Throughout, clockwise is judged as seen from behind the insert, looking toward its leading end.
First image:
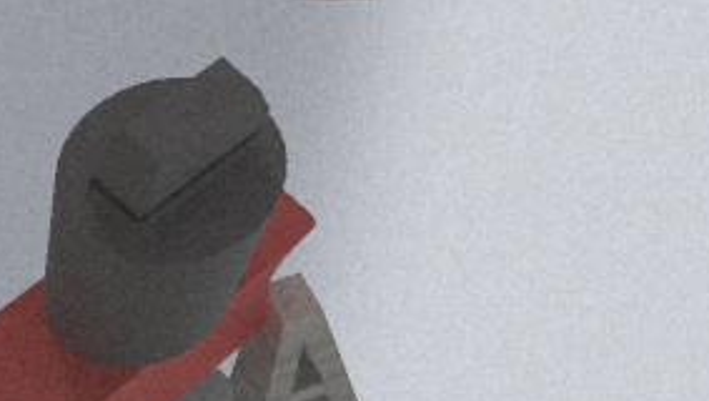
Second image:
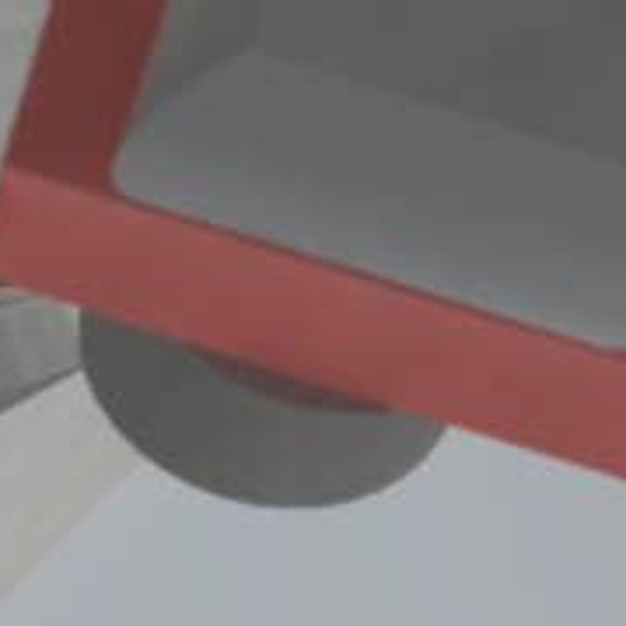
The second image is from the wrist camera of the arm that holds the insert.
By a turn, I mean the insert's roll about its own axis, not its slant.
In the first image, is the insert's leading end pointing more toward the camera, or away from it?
Toward

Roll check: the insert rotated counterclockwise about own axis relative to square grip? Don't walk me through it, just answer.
No
